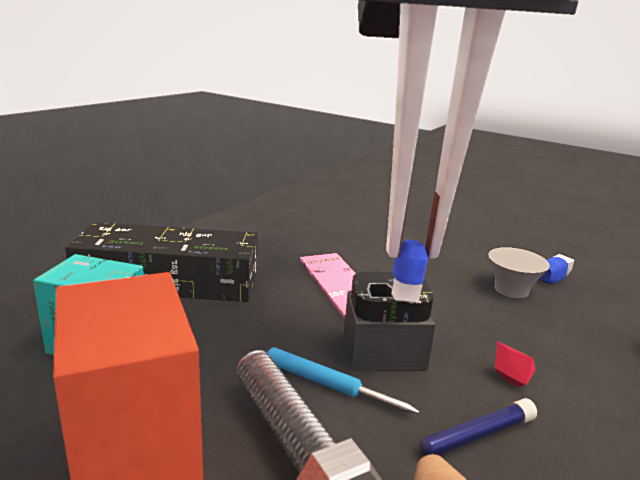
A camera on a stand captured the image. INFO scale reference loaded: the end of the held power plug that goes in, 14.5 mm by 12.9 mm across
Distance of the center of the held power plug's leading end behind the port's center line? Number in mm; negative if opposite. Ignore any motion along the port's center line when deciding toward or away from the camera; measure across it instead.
-8.8
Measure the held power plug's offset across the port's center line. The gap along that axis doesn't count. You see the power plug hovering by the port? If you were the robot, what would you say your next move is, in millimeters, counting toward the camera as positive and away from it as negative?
-8.8 mm
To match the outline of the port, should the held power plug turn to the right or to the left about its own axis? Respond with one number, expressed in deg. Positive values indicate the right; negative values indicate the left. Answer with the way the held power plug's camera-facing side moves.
0
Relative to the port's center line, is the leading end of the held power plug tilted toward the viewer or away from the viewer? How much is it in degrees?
toward, 8 degrees
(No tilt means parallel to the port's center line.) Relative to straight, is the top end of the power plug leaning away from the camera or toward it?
It leans 8 degrees away from the camera.
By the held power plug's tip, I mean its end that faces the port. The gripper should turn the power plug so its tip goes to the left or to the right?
So the tip goes to the right.
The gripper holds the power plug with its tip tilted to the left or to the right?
The tip is tilted to the left.
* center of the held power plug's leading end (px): x=403, y=296
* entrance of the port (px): x=381, y=290
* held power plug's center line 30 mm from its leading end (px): x=414, y=243
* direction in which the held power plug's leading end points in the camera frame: [-0.14, 0.95, 0.28]
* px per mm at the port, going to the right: 1.8
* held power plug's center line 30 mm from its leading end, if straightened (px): x=410, y=245
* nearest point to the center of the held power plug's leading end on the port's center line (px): x=381, y=285
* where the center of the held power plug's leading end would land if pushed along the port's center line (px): x=402, y=301
